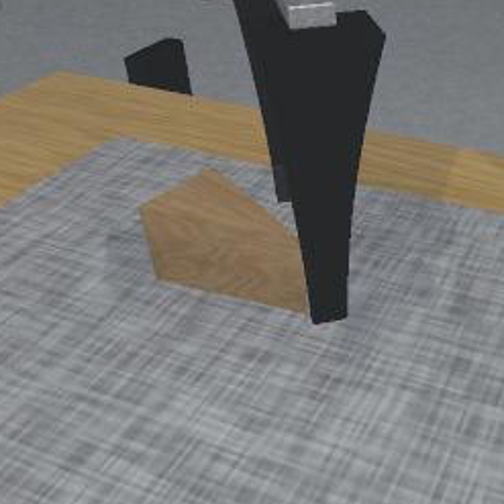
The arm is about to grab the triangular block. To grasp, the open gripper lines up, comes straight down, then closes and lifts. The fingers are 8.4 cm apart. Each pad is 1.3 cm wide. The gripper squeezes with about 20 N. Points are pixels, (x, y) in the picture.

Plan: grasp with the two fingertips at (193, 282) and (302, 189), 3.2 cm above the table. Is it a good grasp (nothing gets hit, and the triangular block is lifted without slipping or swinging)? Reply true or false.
true
